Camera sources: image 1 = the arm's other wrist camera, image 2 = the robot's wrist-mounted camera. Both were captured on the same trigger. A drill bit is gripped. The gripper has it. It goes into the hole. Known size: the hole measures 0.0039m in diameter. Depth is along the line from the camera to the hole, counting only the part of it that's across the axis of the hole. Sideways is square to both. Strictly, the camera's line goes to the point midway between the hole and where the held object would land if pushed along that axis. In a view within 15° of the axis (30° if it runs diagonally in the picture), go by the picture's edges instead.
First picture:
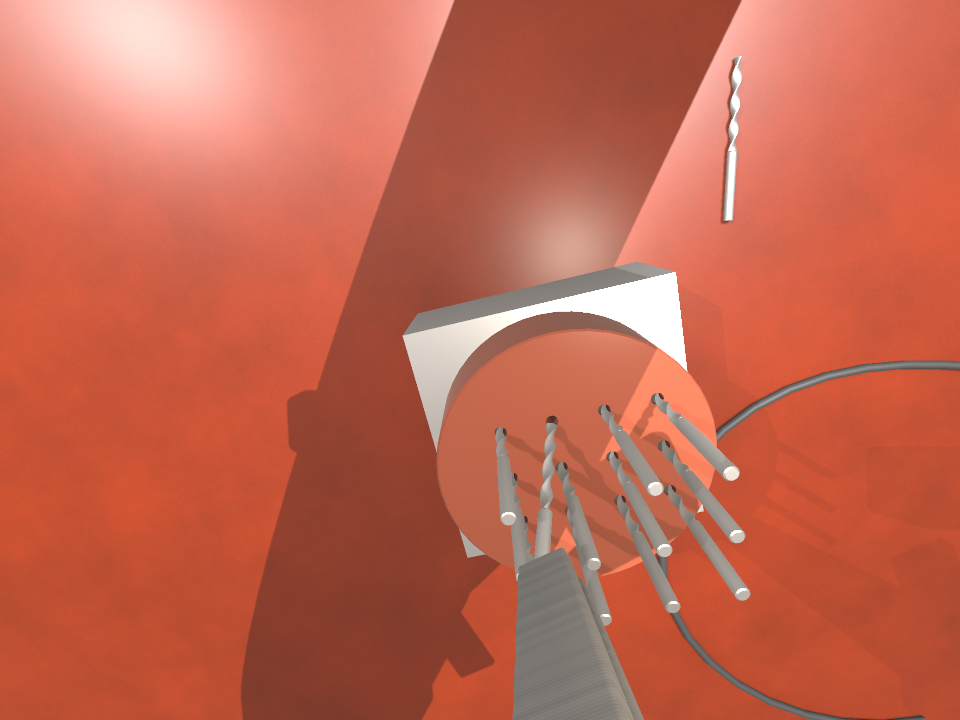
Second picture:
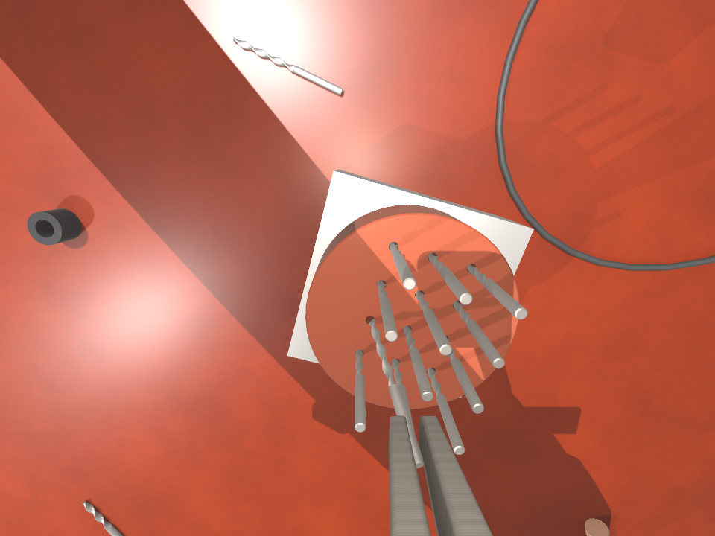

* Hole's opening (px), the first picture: (552, 421)
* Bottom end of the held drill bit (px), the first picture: (551, 425)
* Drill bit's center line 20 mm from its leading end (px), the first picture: (548, 474)
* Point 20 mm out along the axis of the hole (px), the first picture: (562, 452)
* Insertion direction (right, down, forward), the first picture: [0.00, -0.29, 0.96]
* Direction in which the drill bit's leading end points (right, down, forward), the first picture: [0.18, -0.57, 0.81]
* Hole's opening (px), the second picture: (370, 320)
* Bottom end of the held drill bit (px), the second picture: (372, 321)
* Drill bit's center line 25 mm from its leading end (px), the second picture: (387, 369)
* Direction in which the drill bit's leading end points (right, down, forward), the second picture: [-0.19, -0.56, 0.81]
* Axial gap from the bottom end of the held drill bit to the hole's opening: 0.5 mm
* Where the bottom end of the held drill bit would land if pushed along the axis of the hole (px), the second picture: (372, 321)
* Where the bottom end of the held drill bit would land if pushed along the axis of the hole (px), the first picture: (551, 424)
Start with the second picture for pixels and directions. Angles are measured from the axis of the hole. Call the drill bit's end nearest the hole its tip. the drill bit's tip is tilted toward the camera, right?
yes
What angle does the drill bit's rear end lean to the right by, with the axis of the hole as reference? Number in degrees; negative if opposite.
9
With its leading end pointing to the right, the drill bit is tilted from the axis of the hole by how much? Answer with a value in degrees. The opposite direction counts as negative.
-9
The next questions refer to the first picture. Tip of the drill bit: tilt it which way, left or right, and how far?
16° to the left
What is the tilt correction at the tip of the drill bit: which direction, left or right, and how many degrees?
Left, 16°
